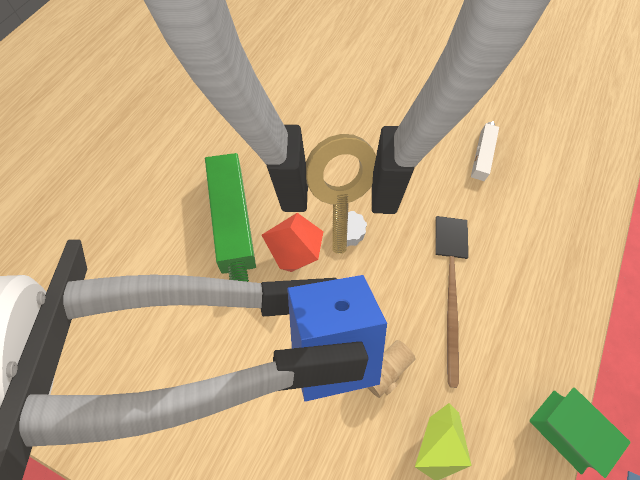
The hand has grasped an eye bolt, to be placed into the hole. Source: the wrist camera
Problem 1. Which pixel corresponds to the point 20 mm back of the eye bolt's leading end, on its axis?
(340, 207)
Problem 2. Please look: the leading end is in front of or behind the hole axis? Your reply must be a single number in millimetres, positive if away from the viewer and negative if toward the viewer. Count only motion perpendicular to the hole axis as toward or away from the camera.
5.8
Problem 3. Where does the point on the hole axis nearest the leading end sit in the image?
(343, 258)
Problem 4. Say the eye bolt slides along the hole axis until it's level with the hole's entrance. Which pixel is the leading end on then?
(338, 295)
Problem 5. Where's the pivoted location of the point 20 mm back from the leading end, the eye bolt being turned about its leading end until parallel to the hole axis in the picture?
(340, 207)
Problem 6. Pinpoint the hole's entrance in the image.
(341, 305)
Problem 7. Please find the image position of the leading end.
(339, 249)
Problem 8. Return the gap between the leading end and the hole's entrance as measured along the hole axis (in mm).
25.5
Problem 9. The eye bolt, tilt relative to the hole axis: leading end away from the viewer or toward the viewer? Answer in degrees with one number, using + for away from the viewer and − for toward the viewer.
0.0
